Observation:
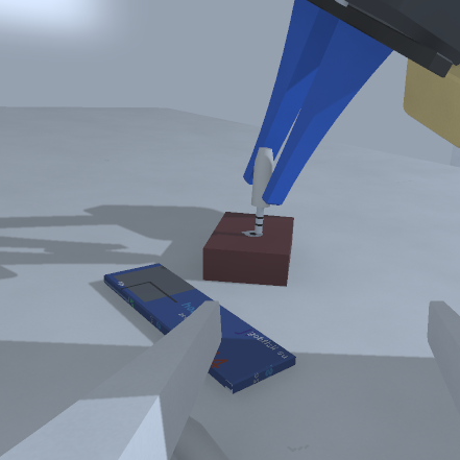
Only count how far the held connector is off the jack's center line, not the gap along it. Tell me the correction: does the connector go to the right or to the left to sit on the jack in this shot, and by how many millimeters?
To the left, 2.2 millimeters

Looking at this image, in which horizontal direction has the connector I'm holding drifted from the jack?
To the right.

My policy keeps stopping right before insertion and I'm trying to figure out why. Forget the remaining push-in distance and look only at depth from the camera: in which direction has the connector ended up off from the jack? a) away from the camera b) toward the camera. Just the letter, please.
b

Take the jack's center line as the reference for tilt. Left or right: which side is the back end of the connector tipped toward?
Right

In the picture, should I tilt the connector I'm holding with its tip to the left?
No
